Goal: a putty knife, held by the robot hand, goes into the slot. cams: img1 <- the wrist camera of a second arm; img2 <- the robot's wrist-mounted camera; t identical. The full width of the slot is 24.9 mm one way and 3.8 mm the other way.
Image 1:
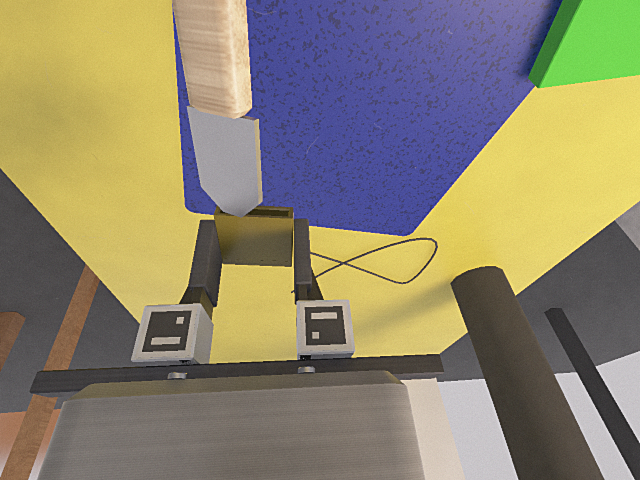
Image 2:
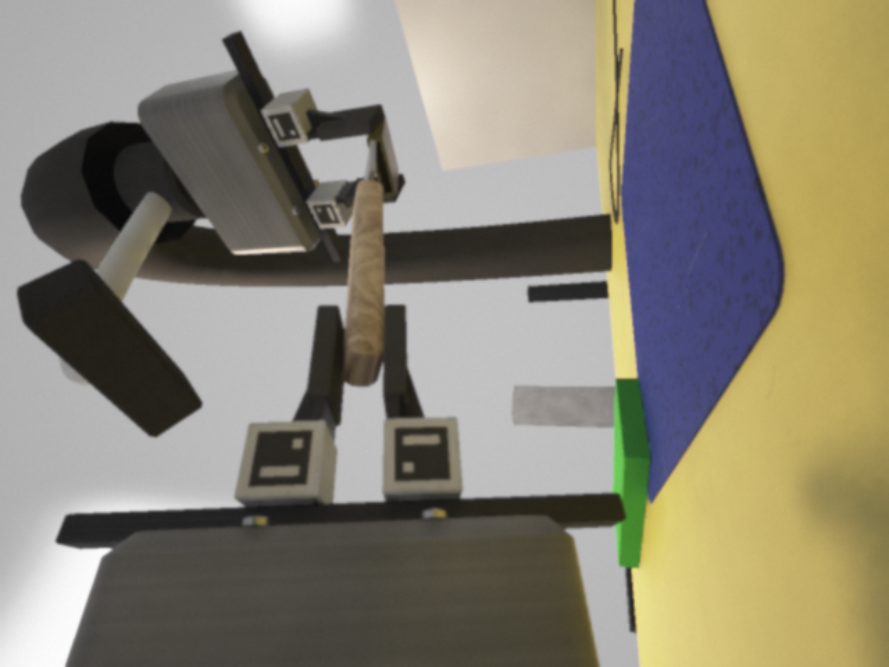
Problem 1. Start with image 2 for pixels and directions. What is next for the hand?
Tilt the putty knife's rear end 4° to the left, pivoting on its tip. Twist it 25° anticlockwise, as seen from its rear end. Shift the putty knife 6.7 mm to the right and 4.4 mm further from the camera. Then slide it straight in.
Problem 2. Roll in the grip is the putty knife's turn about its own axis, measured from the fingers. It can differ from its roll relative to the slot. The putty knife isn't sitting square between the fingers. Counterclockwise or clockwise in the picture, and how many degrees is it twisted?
Clockwise, 14°
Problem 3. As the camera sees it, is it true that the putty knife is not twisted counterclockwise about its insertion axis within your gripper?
Yes
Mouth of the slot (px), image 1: (254, 211)
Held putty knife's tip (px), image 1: (233, 213)
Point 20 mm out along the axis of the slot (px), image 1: (250, 161)
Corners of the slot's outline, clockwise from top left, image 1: (221, 206), (288, 209), (288, 215), (219, 212)
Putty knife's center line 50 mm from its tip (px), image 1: (214, 49)
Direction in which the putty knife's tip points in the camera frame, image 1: [-0.06, 0.79, 0.60]
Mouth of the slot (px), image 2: (382, 169)
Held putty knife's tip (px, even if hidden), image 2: (368, 158)
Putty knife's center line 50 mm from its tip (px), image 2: (367, 219)
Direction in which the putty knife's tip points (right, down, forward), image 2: [-0.09, -0.73, 0.68]
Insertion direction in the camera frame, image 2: [-0.02, -0.74, 0.67]
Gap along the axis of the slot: 1.5 mm
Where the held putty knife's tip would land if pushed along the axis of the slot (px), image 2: (369, 156)
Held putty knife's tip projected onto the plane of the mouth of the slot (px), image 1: (233, 217)
